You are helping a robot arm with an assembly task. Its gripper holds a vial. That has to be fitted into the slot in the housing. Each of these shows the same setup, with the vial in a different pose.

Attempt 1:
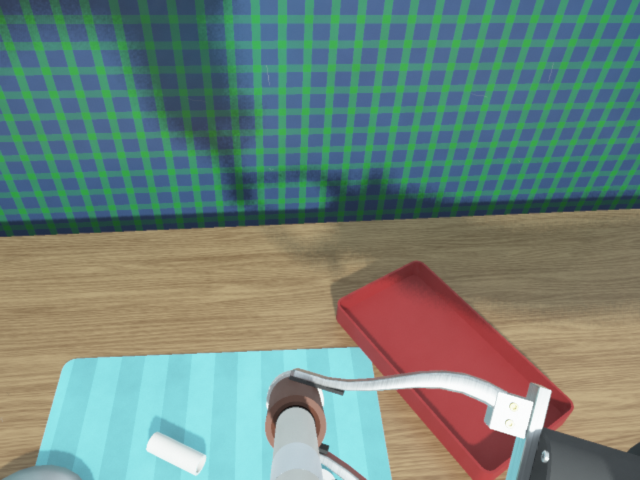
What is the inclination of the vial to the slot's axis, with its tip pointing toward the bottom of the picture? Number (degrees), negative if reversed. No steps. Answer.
0

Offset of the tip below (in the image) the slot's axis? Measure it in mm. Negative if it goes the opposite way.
0

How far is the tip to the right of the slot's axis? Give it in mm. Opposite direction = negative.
0

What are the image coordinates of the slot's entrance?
(295, 426)

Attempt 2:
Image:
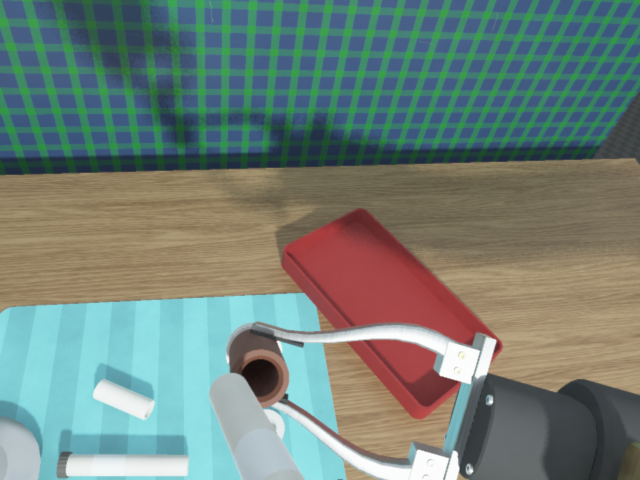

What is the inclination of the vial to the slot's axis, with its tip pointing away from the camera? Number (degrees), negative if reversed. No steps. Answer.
-7

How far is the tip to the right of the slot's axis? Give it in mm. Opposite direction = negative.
-14

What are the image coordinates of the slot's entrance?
(260, 379)

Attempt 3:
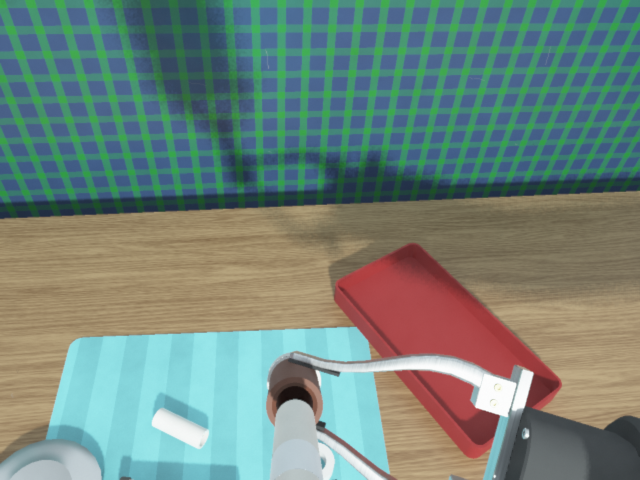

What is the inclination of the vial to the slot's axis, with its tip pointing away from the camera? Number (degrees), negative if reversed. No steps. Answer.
0

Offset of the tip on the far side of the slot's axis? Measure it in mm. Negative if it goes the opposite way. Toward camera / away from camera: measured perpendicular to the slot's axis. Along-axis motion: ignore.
0

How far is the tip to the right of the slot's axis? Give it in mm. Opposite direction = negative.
0

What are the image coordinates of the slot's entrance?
(294, 405)

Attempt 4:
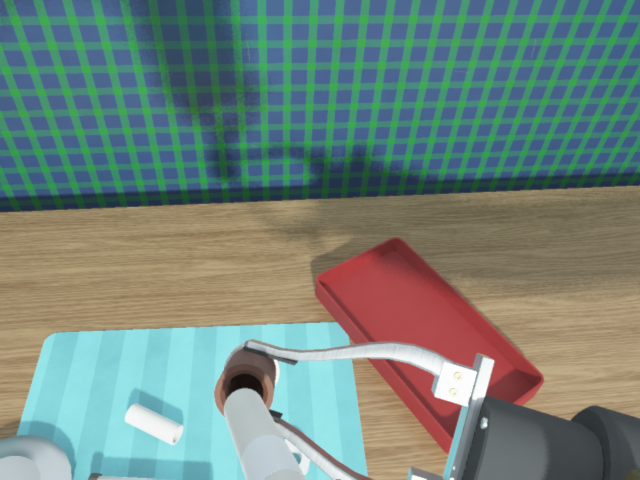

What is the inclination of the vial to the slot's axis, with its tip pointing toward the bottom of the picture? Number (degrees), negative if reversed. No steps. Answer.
-4

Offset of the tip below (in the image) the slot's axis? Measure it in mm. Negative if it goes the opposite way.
2

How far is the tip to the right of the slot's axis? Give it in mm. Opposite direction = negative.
1

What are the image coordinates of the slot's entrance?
(244, 393)

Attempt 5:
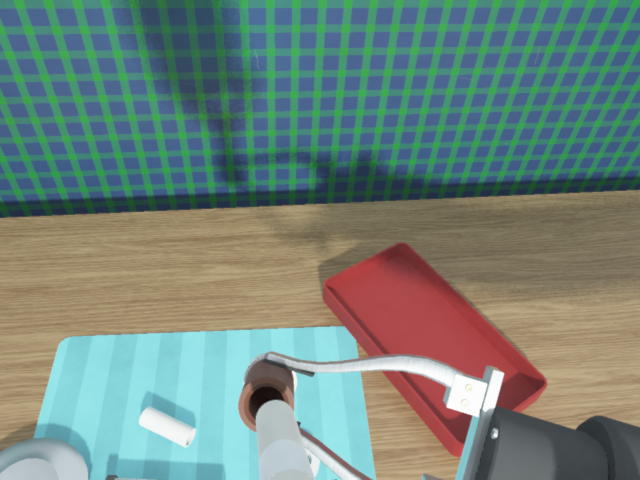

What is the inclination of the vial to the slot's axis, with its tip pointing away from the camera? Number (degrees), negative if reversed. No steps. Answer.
1

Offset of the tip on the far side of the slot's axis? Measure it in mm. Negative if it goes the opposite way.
-1

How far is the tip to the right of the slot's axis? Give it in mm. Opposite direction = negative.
5

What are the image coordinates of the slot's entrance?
(266, 405)

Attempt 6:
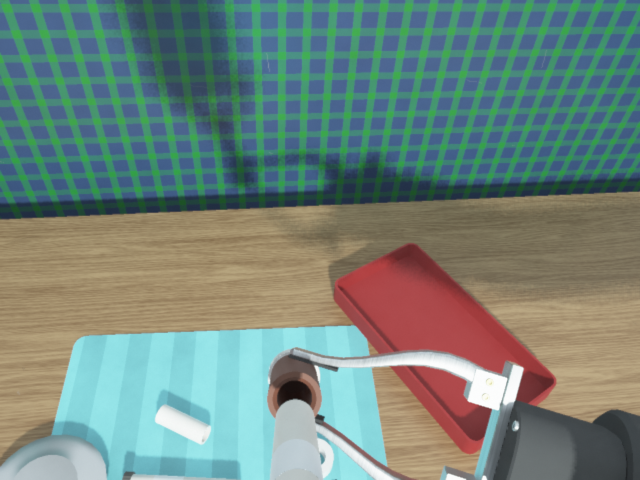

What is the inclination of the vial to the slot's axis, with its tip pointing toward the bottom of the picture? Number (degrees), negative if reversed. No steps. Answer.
0

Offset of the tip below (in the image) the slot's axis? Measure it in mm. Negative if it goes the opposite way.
0

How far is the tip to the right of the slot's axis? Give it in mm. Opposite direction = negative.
0

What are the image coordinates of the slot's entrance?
(294, 399)
